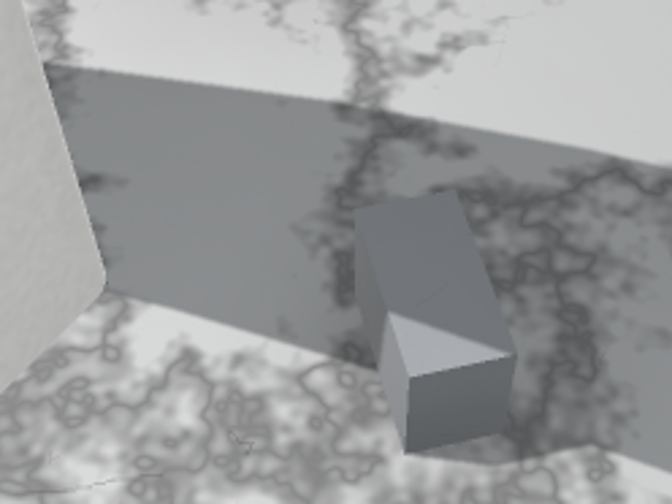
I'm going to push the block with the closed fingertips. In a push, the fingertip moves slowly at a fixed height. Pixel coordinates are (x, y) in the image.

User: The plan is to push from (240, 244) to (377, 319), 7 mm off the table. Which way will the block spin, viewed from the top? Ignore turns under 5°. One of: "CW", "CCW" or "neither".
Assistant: CW
